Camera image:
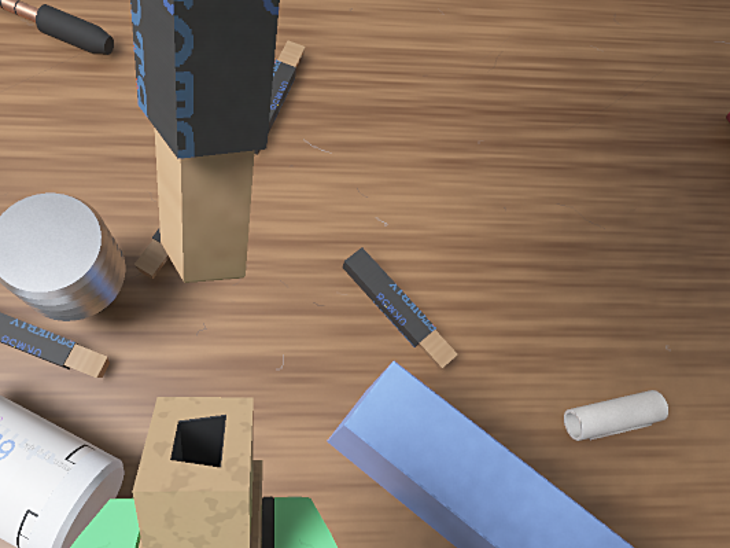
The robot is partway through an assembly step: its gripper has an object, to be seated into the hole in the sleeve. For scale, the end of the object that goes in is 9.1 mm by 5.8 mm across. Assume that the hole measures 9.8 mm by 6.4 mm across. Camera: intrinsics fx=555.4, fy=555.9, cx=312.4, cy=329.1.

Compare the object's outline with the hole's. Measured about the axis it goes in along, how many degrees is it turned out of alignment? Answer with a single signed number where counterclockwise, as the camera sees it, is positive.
+27 degrees

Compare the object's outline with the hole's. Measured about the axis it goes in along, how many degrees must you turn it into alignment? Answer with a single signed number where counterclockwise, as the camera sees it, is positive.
-27 degrees

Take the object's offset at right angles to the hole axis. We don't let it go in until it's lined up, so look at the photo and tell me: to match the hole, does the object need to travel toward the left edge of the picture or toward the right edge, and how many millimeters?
Toward the left edge, 1.5 mm

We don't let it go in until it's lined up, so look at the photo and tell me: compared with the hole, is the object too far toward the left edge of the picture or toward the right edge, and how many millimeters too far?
Toward the right edge, 1.5 mm

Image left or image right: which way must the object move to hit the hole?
Image left

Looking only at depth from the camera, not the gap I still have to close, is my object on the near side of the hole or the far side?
It's on the near side.

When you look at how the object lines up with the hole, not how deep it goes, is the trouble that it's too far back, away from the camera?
No

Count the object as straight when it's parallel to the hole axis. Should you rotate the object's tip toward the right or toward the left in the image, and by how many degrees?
Toward the right, 3°

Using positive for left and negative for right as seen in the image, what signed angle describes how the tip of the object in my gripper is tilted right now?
3°

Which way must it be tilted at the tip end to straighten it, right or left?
right

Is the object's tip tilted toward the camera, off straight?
No.
